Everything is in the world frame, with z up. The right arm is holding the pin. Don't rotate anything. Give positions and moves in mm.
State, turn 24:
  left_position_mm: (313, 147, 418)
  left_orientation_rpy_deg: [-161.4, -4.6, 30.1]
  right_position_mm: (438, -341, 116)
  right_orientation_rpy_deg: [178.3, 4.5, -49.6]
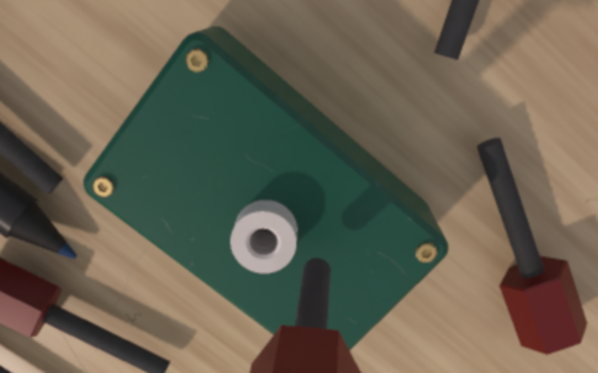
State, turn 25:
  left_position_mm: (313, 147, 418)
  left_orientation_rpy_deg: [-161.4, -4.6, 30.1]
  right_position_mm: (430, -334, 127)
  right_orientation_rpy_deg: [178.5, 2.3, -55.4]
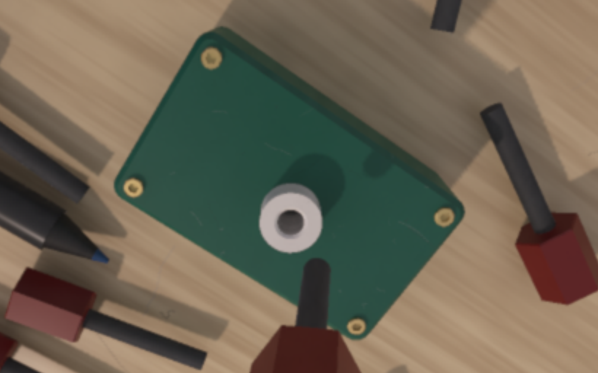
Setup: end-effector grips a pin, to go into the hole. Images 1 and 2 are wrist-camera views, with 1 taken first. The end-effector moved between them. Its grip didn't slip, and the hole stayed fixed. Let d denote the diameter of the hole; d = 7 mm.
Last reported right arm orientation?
[178.5, 2.3, -55.4]
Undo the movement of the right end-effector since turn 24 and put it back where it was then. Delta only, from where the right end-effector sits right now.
(8, -7, -11)
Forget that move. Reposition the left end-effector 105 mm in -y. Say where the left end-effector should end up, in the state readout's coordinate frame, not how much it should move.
(313, 42, 418)
